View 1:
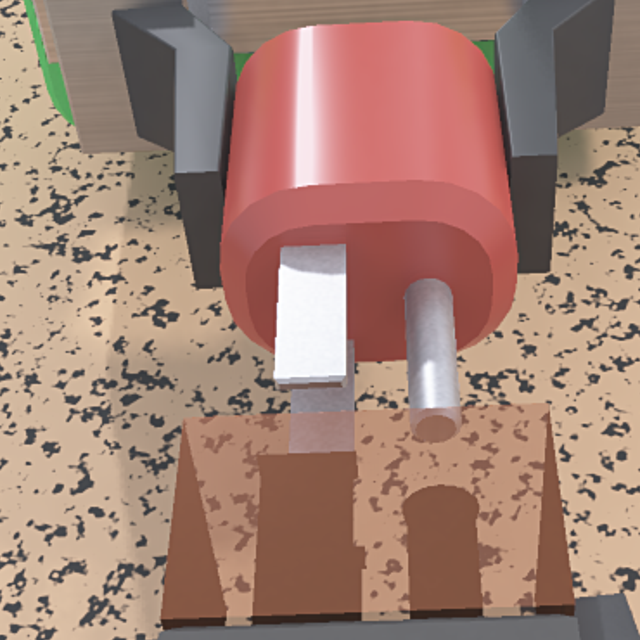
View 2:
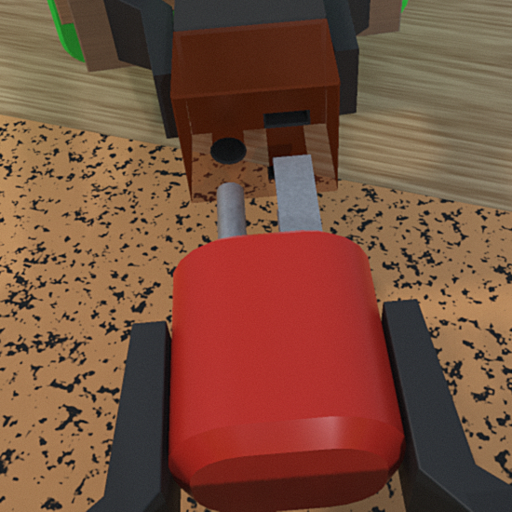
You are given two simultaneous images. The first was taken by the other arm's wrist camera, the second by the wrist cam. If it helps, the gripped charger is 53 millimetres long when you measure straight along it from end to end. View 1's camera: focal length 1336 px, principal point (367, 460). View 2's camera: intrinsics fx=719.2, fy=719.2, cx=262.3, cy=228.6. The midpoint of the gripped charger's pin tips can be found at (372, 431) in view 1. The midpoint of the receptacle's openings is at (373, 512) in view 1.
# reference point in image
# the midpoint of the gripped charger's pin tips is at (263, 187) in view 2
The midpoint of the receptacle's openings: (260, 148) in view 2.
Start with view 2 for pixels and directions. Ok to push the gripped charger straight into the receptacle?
Yes. It's lined up and straight, so push it straight in.
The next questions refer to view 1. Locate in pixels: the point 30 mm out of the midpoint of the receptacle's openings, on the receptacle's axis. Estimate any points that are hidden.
(370, 283)
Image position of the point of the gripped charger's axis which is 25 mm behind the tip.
(369, 255)
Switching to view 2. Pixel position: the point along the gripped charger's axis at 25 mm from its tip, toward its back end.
(273, 304)
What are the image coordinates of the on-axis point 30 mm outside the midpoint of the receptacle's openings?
(271, 278)
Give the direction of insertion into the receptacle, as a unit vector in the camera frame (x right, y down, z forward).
[-0.06, -0.75, 0.66]
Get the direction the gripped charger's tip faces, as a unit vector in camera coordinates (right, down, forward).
[-0.06, -0.75, 0.66]
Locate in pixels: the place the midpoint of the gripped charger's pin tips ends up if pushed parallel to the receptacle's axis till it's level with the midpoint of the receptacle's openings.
(260, 149)
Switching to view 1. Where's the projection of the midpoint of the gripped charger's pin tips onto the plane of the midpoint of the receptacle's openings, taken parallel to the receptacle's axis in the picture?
(373, 514)
